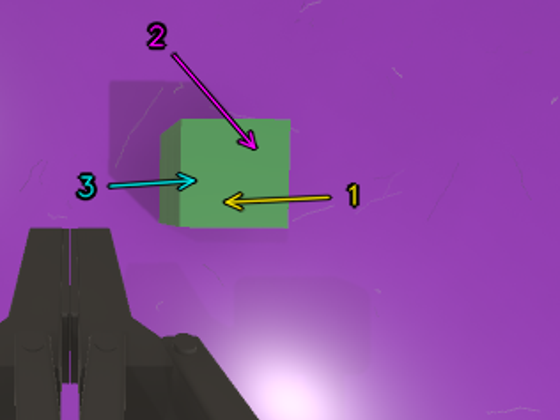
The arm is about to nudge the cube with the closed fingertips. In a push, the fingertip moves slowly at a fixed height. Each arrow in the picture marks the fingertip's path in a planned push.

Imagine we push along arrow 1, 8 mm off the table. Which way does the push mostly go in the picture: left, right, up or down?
left

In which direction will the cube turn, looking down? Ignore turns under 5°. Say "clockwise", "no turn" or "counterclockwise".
clockwise
